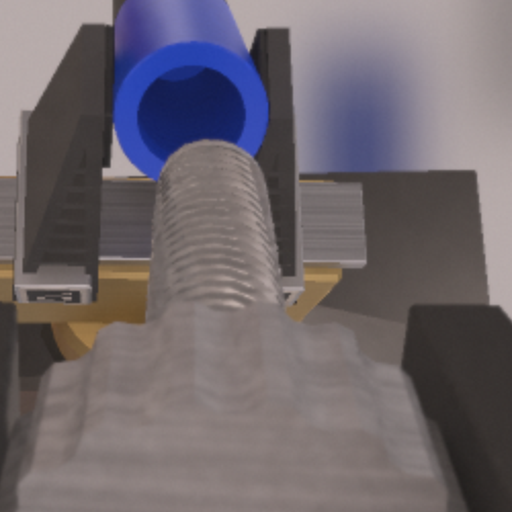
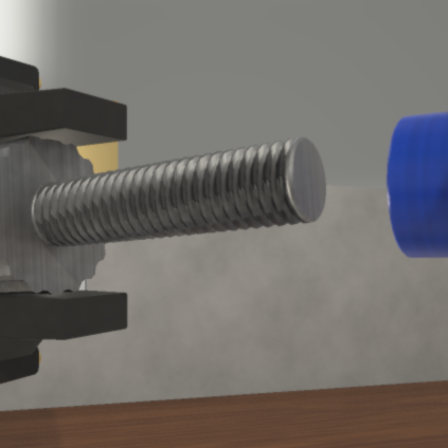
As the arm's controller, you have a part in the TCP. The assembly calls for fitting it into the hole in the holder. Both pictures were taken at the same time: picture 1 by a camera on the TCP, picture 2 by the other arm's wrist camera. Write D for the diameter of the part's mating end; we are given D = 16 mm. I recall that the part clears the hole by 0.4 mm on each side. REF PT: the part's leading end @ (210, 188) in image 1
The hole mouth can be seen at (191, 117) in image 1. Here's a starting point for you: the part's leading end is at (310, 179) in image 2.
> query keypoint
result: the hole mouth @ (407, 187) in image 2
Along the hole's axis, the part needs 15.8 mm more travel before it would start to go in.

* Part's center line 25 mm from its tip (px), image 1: (214, 271)
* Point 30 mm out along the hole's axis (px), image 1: (207, 195)
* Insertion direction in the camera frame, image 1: [-0.02, -0.41, 0.91]
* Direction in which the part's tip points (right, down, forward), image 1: [0.05, -0.42, 0.91]
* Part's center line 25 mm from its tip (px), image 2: (195, 195)
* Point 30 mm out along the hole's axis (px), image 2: (254, 195)
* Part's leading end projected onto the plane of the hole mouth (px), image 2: (398, 173)
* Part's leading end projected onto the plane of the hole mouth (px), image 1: (202, 148)

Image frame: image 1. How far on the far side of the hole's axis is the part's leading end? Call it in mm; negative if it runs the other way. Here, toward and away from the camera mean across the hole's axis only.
5.5

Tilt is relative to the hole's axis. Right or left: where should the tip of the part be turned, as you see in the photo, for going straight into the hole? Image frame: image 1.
left

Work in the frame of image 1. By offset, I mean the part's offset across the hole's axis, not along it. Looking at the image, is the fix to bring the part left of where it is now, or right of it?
The fix is to bring it left.

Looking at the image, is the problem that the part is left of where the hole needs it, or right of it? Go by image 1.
It's right of it.

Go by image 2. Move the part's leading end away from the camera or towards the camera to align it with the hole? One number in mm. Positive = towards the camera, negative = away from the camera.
-4.9

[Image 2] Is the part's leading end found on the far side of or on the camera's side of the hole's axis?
Camera's side
